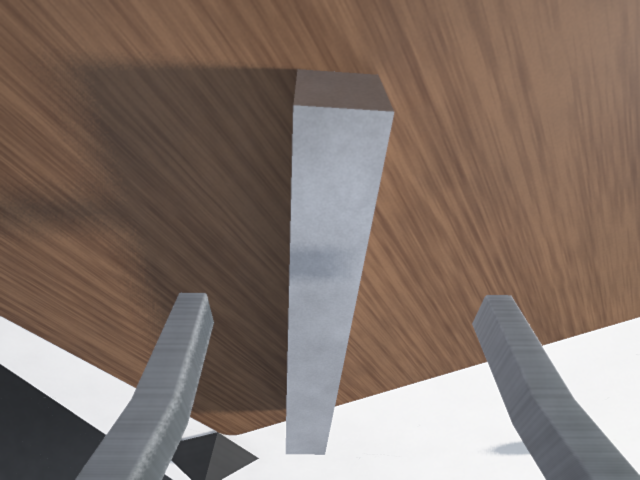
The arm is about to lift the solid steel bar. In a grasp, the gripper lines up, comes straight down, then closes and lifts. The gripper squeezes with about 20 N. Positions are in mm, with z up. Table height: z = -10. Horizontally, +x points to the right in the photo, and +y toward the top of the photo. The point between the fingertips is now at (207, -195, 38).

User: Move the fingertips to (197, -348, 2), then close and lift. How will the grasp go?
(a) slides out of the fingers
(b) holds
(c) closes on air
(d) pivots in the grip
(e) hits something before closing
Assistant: d

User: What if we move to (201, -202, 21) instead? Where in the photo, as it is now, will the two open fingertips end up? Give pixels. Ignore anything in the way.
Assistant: (207, 282) and (439, 284)

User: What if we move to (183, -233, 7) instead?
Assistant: (184, 308) and (371, 310)
